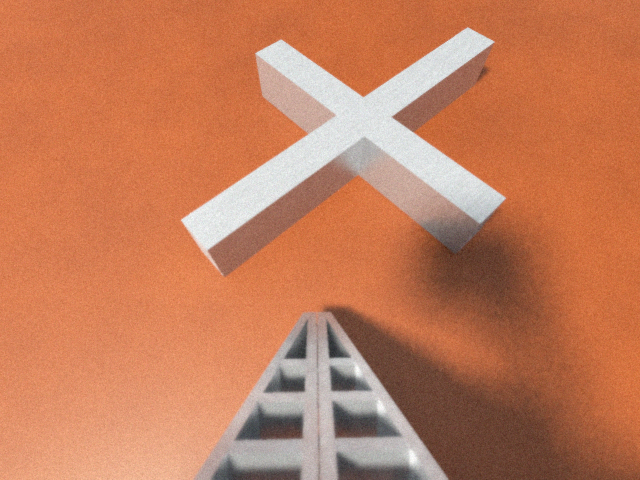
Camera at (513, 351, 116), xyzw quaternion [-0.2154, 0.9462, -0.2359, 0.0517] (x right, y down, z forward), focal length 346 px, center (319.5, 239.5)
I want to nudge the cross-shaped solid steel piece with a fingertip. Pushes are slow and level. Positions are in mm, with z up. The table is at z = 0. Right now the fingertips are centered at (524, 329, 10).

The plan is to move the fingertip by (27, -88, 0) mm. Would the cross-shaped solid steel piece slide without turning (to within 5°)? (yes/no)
no
